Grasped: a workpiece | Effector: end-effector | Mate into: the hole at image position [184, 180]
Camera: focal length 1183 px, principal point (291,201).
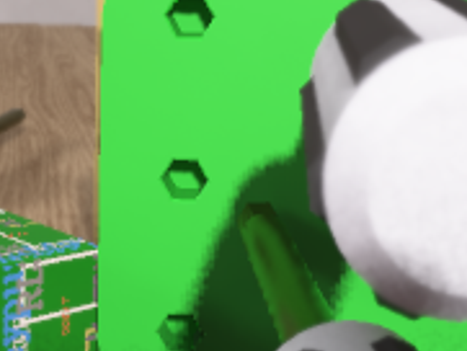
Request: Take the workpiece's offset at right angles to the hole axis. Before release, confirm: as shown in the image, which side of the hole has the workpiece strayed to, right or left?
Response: Right
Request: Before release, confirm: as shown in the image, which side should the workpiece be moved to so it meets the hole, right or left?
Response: Left
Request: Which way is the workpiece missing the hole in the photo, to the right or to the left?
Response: It's missing it to the right.
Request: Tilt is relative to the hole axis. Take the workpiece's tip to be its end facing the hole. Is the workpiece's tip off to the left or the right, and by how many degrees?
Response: The left, 8°
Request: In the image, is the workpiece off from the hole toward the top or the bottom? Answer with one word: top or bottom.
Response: bottom
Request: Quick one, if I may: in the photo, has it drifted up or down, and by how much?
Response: Down, 7.0 mm
